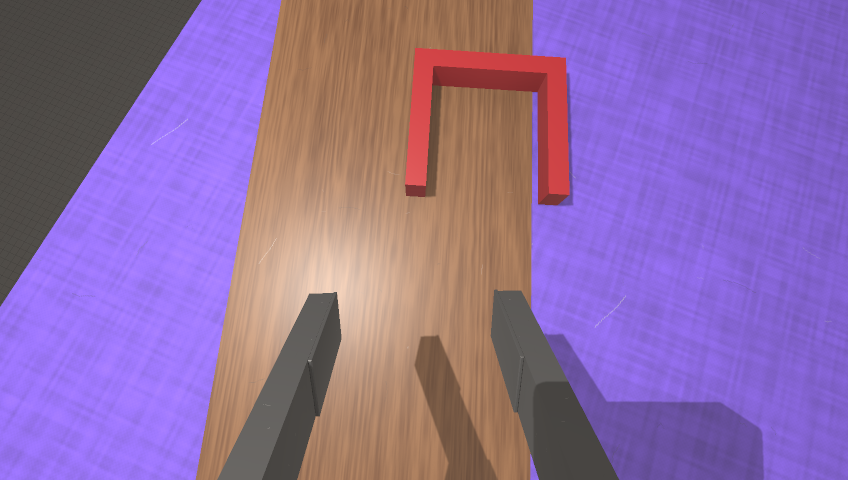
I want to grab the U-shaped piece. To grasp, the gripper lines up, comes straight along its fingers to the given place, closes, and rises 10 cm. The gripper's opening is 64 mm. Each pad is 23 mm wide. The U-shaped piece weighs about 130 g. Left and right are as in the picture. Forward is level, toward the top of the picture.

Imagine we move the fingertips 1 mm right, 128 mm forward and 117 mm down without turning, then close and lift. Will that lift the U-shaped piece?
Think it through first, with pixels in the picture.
Open fingertips: (377, 154) and (458, 153)
Their height above the table: 21 mm
Way in: clear.
The fingers overlap it by 14 mm from their tips.
Width at the pads: 16 mm
Once gripped, the pads press on it head-on.
Weight: about 130 g
Center of mass: (486, 110)
The pads can hold that.
Answer: Yes

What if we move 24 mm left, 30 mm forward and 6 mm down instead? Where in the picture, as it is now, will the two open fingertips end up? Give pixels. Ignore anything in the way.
(292, 247) and (434, 245)

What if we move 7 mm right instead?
(356, 316) and (508, 314)

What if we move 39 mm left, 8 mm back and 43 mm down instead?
(279, 334) and (402, 332)
